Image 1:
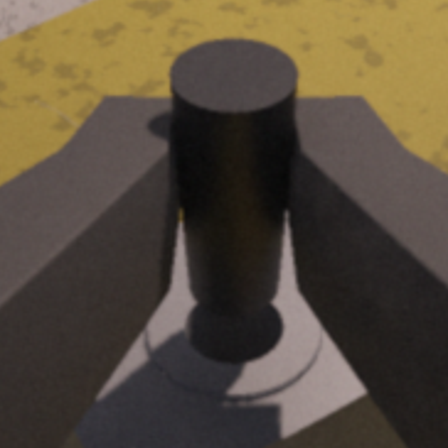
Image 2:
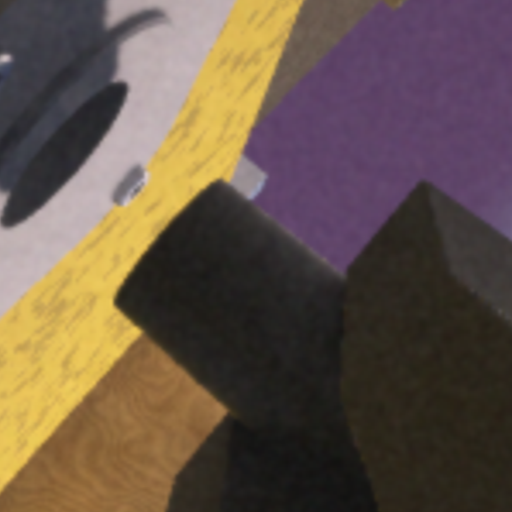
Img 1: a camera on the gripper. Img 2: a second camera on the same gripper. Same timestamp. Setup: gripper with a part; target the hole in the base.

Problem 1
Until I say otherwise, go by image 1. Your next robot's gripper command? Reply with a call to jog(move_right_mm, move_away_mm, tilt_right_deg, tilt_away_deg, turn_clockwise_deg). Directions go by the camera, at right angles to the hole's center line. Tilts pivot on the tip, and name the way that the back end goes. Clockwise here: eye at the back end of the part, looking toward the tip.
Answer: jog(0.1, 0.0, 0, 0, 0)
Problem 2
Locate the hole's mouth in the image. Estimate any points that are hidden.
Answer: (234, 326)
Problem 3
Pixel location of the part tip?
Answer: (233, 283)
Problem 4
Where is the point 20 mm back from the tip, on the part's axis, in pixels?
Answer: (233, 184)
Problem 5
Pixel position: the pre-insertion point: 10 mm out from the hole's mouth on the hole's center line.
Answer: (234, 285)
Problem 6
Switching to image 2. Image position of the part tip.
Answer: (168, 242)
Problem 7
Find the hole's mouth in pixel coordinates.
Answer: (65, 155)
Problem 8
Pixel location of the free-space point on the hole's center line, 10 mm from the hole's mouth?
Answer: (161, 237)
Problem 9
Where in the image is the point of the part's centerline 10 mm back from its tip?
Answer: (267, 326)
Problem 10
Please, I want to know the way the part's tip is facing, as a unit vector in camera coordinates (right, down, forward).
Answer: [-0.76, -0.65, -0.07]
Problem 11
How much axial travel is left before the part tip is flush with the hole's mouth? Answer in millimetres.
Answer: 10.6 mm
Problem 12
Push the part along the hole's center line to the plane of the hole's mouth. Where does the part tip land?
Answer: (65, 154)
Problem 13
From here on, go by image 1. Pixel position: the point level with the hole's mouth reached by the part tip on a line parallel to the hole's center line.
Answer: (233, 326)
